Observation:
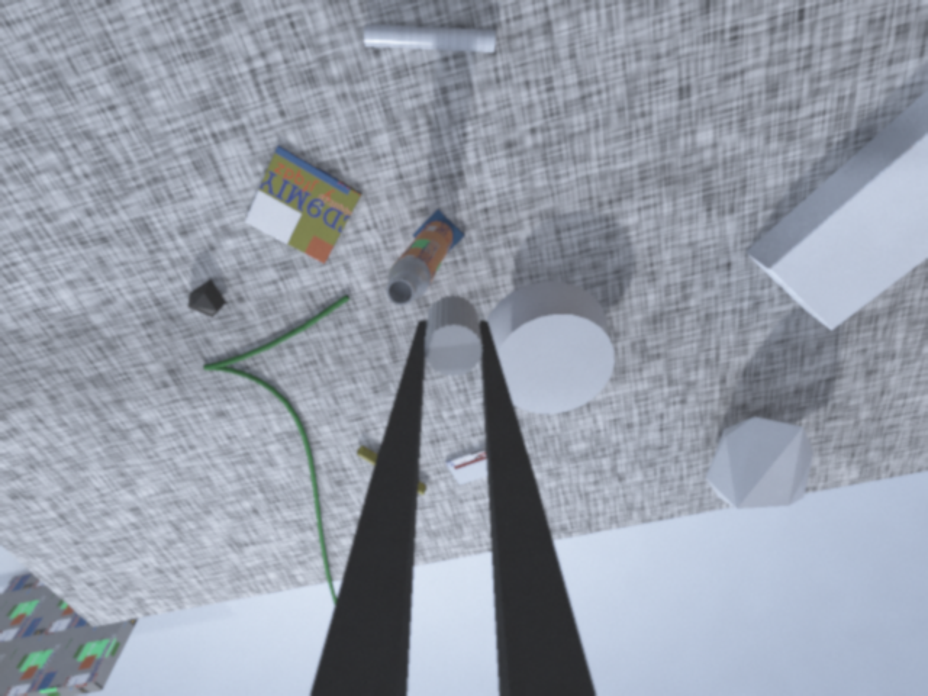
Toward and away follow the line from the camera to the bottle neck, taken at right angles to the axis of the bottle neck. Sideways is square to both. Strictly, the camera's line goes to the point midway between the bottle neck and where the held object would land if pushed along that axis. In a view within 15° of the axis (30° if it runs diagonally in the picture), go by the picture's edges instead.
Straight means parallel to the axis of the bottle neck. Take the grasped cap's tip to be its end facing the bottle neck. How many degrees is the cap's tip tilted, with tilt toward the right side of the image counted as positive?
-8°
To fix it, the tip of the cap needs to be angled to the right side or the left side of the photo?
It needs to be angled to the right side.
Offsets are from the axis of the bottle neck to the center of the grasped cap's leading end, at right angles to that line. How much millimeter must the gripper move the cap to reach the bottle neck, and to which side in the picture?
19.9 mm to the left
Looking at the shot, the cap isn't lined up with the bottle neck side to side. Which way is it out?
Right
